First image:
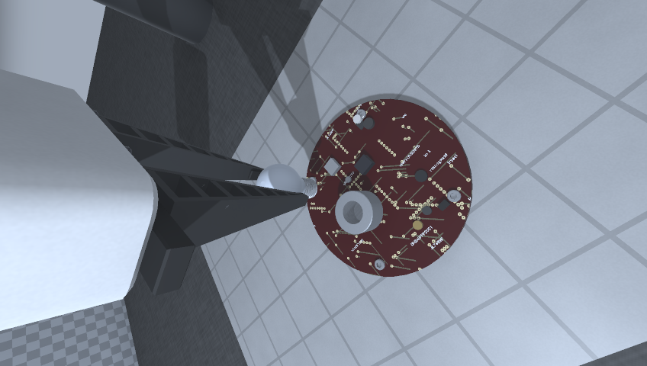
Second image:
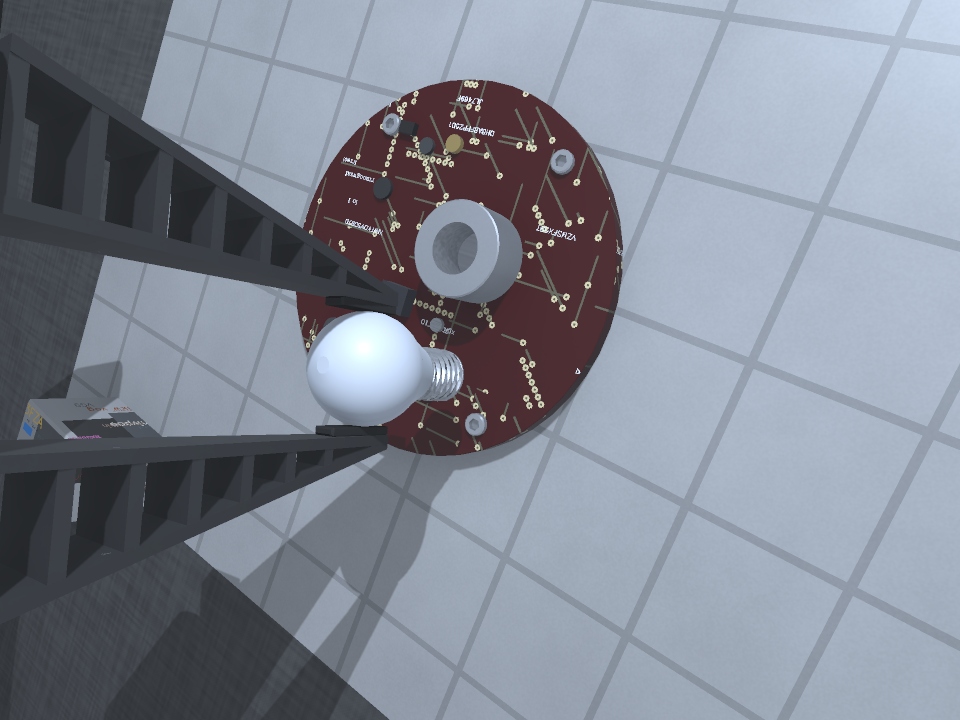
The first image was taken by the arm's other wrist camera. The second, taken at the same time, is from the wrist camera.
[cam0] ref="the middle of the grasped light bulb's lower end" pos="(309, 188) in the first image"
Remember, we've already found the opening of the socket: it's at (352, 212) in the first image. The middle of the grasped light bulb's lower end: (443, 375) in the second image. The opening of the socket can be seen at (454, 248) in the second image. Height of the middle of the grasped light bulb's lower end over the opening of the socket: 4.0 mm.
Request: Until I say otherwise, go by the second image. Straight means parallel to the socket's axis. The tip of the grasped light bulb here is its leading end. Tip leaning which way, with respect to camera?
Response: Toward the camera.
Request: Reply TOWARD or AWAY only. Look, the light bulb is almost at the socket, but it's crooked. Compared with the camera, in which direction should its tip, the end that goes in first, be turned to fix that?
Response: AWAY
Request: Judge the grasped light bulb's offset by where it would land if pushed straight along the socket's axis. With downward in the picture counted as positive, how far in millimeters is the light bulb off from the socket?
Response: +34 mm
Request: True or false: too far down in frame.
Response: True
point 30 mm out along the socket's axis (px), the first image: (323, 216)
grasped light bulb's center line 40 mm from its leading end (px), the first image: (267, 184)
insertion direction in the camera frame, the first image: [0.61, 0.02, 0.79]
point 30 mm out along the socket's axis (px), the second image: (388, 225)
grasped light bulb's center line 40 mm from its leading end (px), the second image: (334, 365)
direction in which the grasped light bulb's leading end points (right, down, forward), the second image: [0.55, 0.07, 0.83]
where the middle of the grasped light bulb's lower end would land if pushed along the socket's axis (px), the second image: (451, 375)
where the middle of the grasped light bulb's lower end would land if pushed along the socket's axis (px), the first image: (313, 188)
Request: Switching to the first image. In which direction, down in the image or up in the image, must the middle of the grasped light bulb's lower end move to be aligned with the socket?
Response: down
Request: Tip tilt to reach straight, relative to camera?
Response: 4° toward the camera.
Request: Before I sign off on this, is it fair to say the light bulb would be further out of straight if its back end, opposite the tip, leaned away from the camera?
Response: No
